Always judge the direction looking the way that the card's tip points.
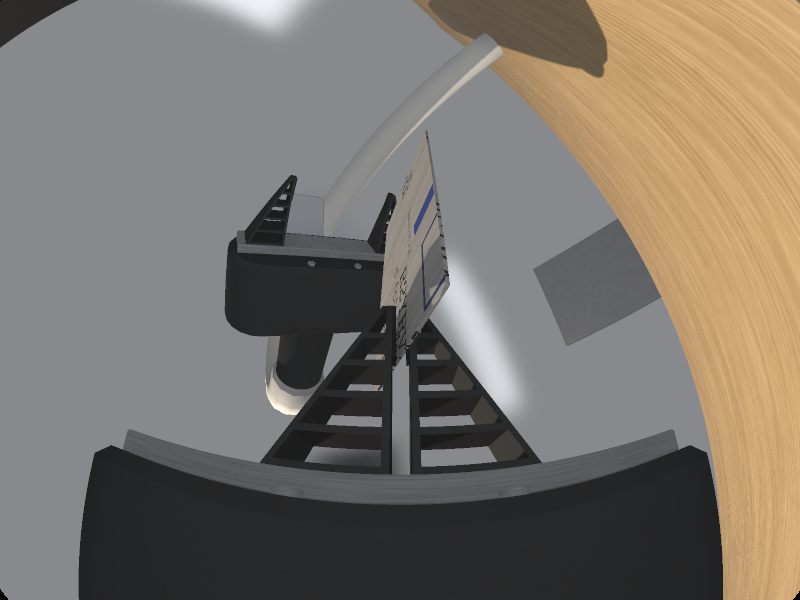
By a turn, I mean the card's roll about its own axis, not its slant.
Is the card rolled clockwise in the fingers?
yes

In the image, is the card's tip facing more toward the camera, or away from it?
away

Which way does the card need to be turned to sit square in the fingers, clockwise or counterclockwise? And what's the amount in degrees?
18° counterclockwise
